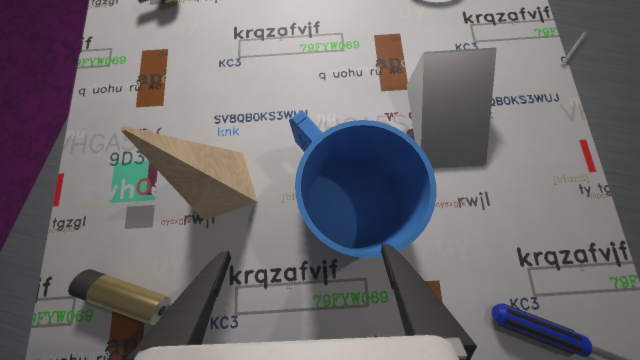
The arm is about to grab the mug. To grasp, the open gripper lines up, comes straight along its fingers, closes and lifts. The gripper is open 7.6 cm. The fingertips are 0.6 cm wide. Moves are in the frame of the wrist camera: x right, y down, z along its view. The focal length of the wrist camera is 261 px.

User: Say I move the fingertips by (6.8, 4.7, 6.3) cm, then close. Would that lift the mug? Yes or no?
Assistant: No

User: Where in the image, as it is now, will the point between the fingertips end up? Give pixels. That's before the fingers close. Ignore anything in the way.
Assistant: (401, 290)

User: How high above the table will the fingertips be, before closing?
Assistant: 1.9 cm
